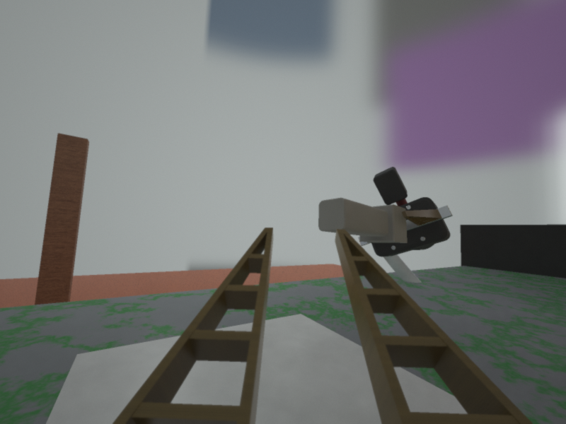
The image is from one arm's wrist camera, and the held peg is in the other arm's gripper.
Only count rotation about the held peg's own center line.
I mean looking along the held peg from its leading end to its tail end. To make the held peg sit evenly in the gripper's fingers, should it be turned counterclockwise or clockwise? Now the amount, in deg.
19 degrees counterclockwise
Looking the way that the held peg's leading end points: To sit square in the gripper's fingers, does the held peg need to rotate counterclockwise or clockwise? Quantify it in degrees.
19 degrees clockwise
